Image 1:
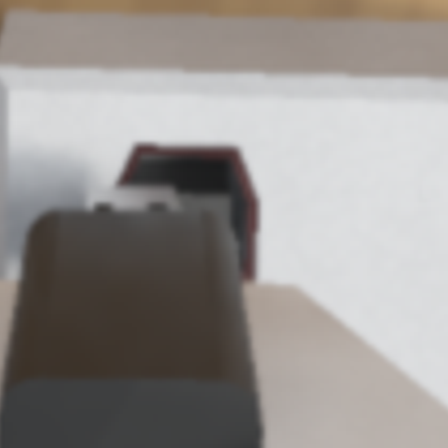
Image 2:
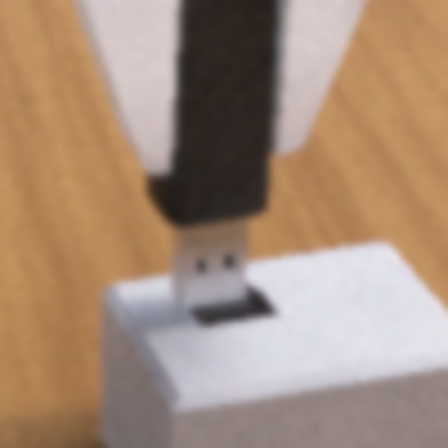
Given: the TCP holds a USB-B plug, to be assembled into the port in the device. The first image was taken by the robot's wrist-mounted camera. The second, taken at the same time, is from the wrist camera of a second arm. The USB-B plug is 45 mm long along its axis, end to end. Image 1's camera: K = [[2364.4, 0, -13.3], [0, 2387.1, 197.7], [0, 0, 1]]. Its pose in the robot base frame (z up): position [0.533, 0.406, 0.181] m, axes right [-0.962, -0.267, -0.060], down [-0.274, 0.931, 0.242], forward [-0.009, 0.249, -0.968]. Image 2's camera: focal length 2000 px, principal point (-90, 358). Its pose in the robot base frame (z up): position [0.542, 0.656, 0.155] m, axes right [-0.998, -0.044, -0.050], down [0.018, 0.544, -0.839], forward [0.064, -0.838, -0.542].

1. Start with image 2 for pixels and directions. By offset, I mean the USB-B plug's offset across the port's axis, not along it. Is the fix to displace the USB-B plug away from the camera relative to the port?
Yes
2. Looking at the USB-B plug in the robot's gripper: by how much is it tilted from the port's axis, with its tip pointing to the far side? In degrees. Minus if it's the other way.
0.0
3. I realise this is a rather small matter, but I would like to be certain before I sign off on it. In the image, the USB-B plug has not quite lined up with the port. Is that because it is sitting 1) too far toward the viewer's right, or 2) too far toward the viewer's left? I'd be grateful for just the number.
2
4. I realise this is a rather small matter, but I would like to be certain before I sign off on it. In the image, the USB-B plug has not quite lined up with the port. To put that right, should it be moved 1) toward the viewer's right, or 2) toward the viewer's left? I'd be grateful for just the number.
1
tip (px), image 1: (129, 239)
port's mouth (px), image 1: (184, 213)
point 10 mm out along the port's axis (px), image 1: (187, 252)
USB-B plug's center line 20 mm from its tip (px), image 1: (129, 327)
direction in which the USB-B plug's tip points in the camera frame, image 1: [0.06, -0.24, 0.97]
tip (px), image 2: (203, 290)
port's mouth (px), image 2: (227, 302)
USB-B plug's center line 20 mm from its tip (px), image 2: (208, 143)
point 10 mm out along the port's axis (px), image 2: (230, 231)
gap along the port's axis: 3.0 mm
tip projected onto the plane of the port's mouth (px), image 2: (202, 311)
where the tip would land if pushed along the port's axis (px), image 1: (130, 227)
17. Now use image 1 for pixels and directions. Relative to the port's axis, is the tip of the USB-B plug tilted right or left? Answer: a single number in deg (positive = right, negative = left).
0.0
